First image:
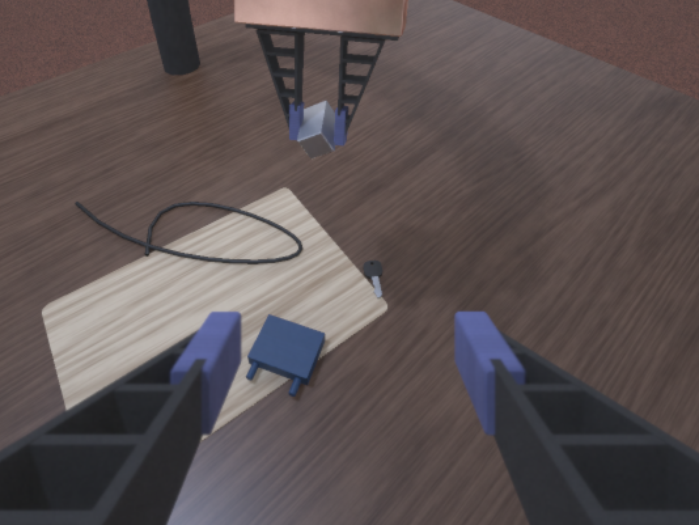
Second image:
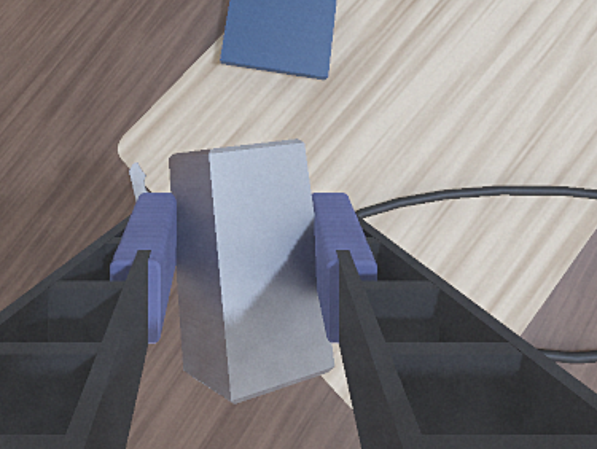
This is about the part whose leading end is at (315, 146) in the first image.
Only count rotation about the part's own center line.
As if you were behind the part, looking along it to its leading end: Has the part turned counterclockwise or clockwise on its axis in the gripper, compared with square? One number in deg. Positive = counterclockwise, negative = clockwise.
-27.4
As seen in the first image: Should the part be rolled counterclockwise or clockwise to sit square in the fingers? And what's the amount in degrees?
Clockwise, 27.4 deg
